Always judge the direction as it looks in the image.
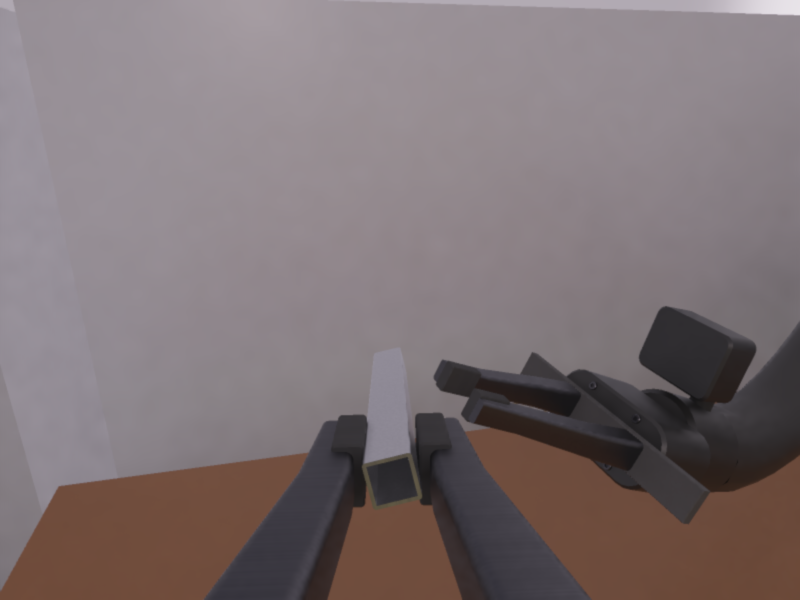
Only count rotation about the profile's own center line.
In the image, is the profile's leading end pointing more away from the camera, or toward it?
Away
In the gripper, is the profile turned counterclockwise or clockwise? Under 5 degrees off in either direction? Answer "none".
Counterclockwise
